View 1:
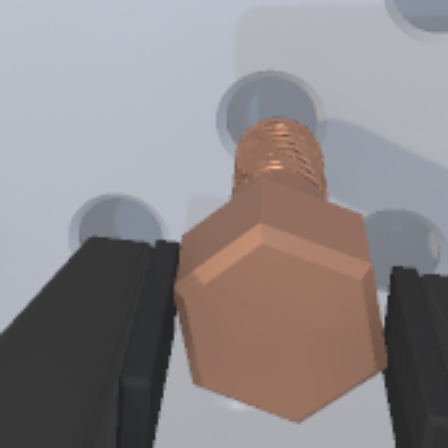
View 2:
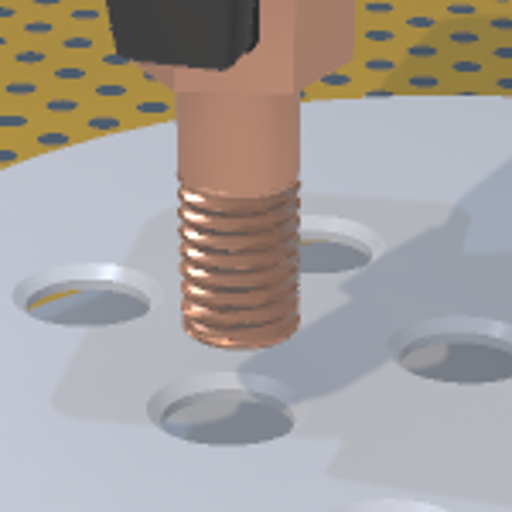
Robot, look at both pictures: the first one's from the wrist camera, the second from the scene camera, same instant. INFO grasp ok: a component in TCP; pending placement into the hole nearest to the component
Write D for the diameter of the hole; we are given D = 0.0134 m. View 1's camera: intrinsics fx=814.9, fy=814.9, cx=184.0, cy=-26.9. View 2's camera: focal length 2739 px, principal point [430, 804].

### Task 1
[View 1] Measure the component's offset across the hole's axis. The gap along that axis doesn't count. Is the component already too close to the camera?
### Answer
No
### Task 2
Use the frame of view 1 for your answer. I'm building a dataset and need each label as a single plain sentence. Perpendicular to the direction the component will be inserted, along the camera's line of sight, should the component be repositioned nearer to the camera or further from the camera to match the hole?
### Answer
It should be repositioned nearer to the camera.
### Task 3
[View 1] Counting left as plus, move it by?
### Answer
1.1 mm
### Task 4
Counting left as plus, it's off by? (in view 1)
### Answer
-1.1 mm
